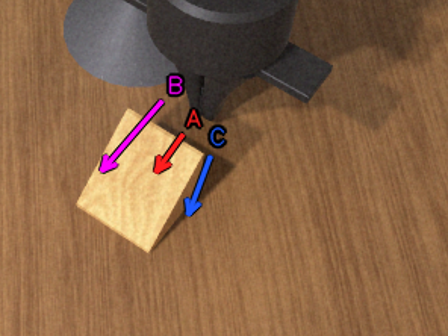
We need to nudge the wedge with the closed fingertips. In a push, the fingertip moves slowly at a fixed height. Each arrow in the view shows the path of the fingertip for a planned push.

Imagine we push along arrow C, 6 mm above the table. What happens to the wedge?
It slides, and turns clockwise by about 45° (seen from above).
